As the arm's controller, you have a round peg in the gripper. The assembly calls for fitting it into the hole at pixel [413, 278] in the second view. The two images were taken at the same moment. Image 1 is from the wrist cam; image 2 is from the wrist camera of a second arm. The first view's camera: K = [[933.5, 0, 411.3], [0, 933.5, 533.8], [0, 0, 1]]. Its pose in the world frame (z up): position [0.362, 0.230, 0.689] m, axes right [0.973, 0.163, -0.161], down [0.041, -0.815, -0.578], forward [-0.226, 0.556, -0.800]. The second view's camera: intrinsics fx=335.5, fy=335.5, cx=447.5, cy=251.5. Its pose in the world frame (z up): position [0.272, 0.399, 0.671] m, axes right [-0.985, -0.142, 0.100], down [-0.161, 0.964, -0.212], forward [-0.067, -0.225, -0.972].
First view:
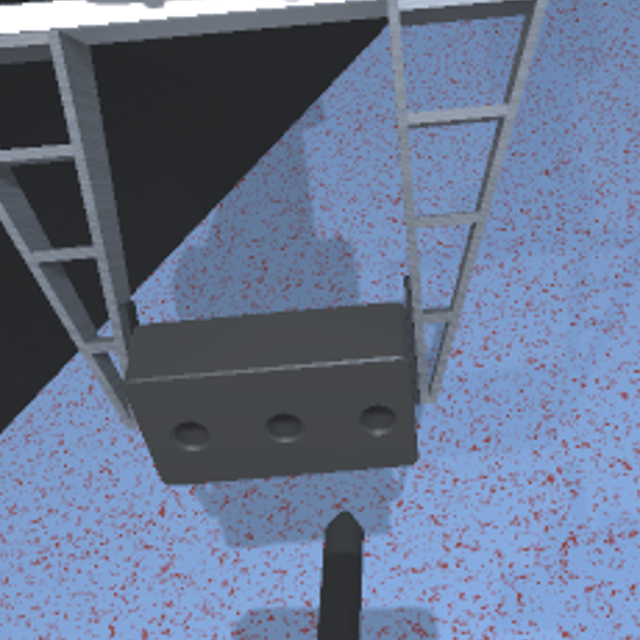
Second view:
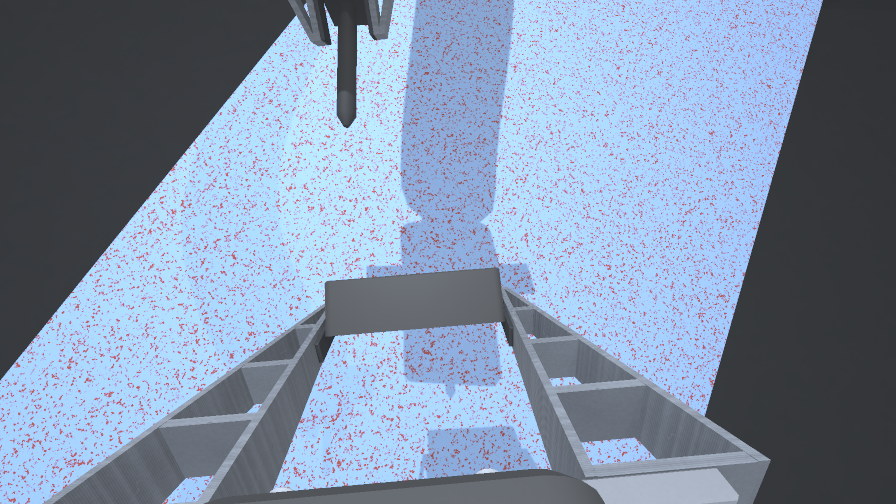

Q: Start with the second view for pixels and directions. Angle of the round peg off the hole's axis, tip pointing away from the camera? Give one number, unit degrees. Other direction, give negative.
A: +2.5
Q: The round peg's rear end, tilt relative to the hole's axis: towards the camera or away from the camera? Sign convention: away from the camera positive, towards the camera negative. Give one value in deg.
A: -2.5
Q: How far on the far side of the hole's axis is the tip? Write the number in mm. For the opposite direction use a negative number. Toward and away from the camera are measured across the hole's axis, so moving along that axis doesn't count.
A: -28.7
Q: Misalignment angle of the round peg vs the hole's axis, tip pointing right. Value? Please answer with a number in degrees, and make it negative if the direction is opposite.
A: -2.5
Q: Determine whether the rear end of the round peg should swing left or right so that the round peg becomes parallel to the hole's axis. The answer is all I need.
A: Left
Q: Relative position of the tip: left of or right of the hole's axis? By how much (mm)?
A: Left, 24.0 mm
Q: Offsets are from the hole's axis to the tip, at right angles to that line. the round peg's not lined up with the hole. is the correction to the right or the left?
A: to the right
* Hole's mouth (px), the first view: (284, 428)
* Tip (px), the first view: (345, 514)
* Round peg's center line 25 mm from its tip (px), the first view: (339, 623)
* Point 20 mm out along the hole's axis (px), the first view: (282, 487)
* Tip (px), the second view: (346, 126)
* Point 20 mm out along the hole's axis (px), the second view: (410, 235)
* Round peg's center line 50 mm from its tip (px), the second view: (347, 9)
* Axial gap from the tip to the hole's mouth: 57.2 mm
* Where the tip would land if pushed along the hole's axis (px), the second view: (351, 274)
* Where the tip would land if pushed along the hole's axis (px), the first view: (342, 320)
